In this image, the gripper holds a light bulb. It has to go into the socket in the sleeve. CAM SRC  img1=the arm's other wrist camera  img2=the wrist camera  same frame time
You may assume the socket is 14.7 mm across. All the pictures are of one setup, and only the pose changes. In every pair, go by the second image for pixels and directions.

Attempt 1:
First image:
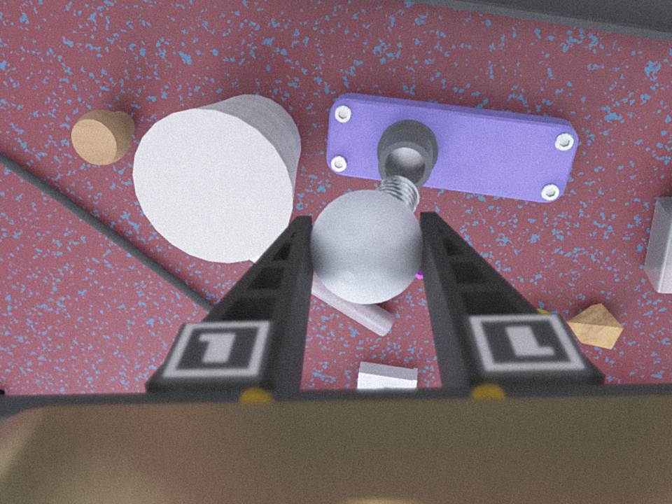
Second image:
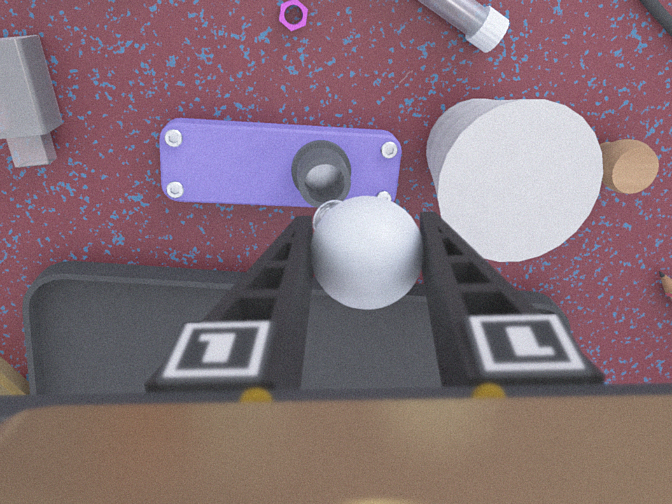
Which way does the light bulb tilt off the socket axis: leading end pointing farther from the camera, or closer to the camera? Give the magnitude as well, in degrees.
1° farther

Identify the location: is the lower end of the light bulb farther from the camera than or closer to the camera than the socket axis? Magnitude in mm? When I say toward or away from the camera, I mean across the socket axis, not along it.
2.6 mm farther
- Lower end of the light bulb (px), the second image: (333, 220)
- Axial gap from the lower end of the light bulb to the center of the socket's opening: 30.3 mm

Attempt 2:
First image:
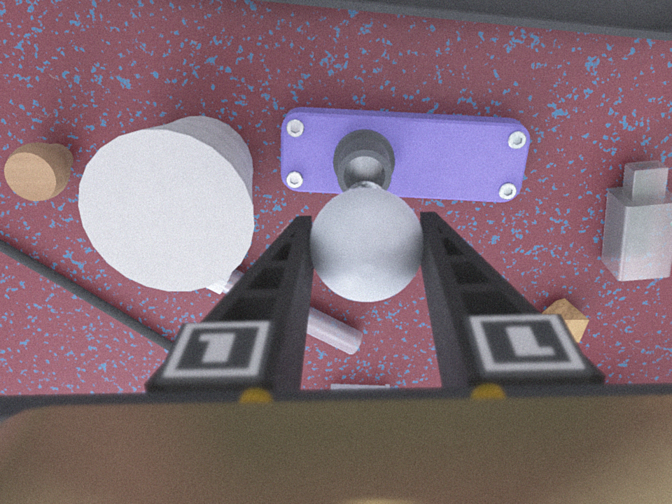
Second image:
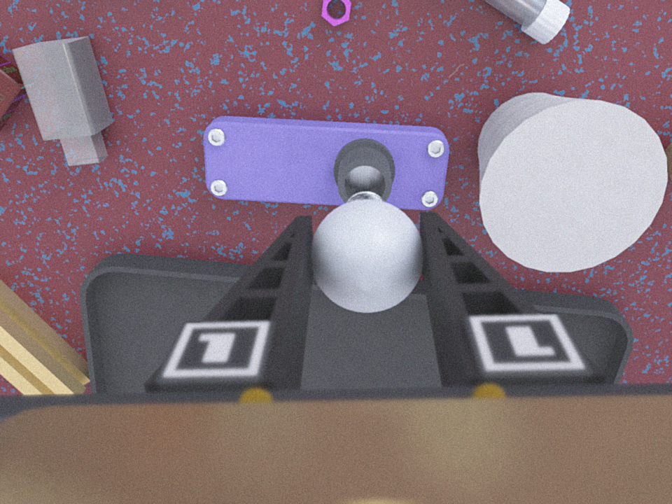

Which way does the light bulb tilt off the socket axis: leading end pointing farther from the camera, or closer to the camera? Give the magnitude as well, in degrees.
0°

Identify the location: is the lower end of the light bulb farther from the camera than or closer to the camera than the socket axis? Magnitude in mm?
0.0 mm
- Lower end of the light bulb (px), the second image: (365, 210)
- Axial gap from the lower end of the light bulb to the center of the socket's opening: 22.8 mm

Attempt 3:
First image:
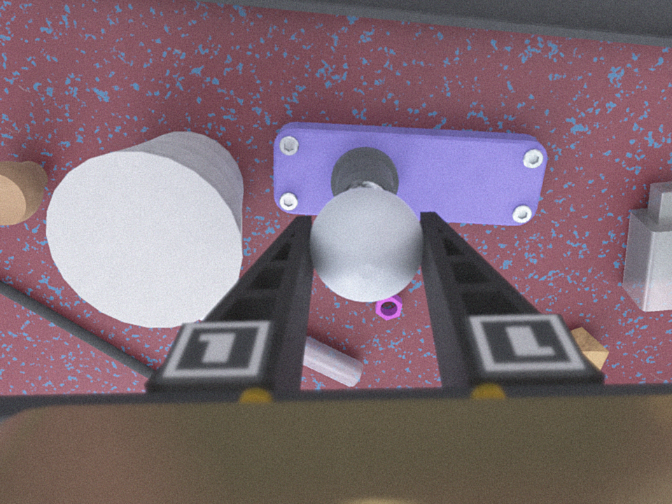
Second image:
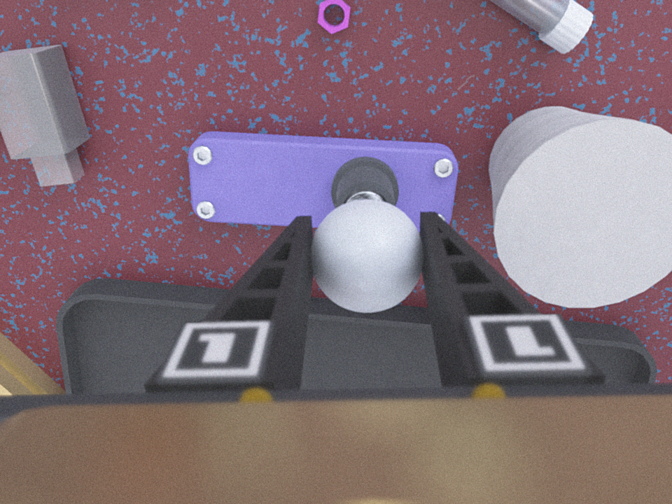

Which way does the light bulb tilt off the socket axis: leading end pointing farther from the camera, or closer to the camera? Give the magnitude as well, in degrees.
0°

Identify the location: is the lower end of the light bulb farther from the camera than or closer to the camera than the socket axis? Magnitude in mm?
0.0 mm
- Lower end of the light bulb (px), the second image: (365, 210)
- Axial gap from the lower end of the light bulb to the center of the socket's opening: 0.4 mm

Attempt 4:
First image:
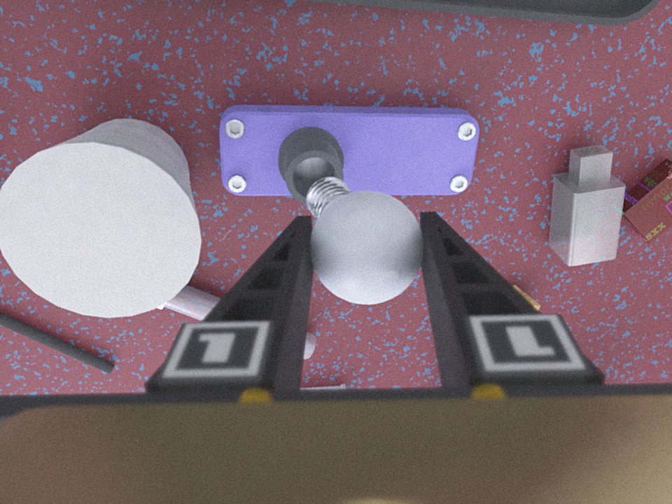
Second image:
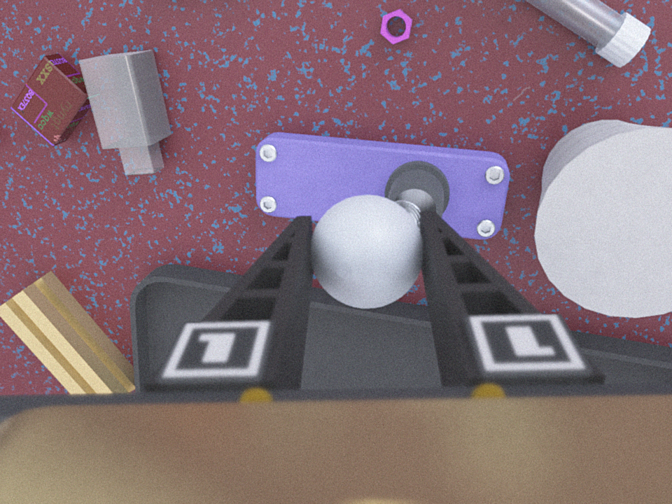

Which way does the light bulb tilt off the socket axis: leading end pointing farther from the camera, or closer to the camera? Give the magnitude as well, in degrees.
2° farther

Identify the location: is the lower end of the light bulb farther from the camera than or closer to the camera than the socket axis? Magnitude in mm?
0.5 mm closer
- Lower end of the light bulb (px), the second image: (403, 220)
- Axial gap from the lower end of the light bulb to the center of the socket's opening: 12.5 mm

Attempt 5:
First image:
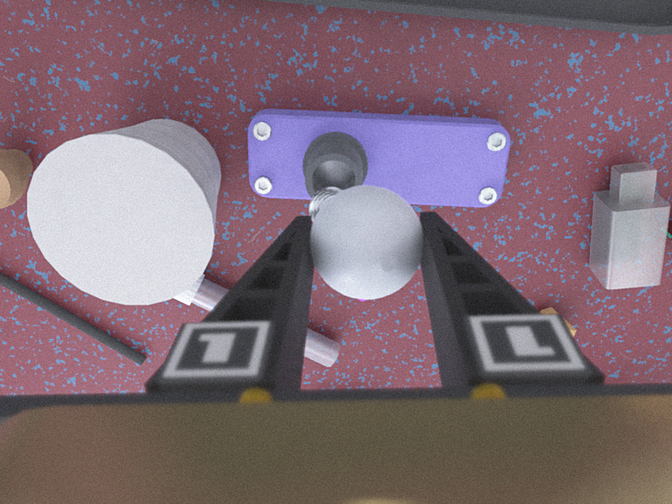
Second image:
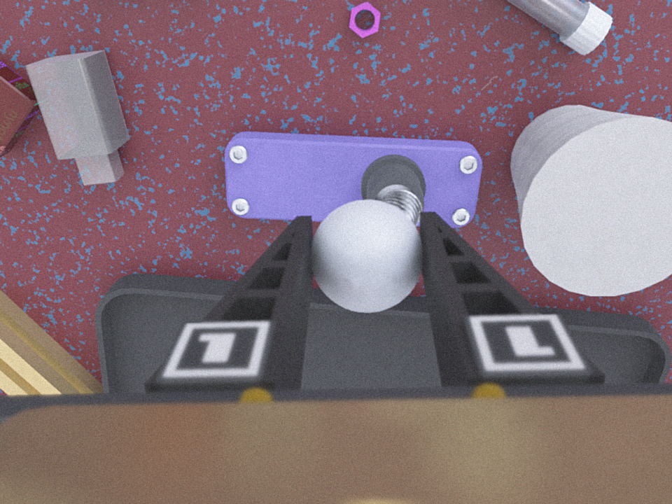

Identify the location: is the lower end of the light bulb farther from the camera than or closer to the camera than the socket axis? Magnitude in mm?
3.7 mm closer
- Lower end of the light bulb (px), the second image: (402, 208)
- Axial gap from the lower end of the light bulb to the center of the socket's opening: 12.2 mm
